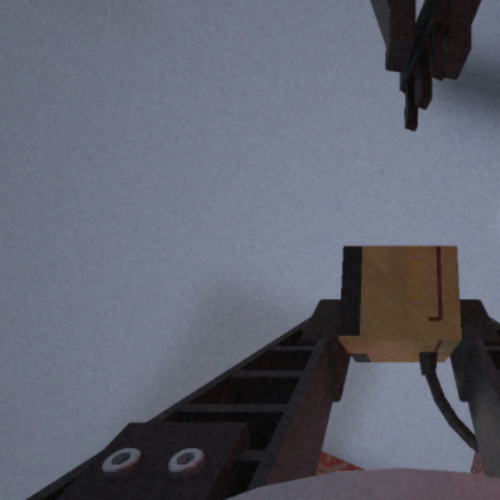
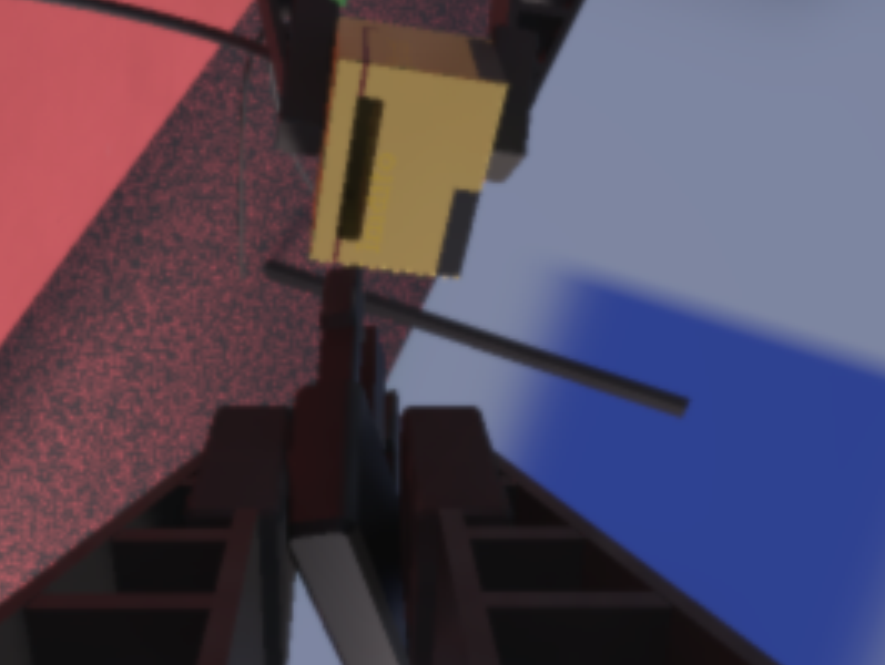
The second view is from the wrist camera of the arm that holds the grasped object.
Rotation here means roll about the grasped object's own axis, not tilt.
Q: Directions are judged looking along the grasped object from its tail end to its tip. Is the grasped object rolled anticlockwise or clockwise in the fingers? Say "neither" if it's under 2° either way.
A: Anticlockwise

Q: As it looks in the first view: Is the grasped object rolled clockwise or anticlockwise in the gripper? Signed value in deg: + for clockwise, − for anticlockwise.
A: 14

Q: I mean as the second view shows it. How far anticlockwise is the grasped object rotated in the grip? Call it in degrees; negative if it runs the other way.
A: 14

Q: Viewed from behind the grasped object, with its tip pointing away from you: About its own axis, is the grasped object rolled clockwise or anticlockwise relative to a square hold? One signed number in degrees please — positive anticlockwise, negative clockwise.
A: 14
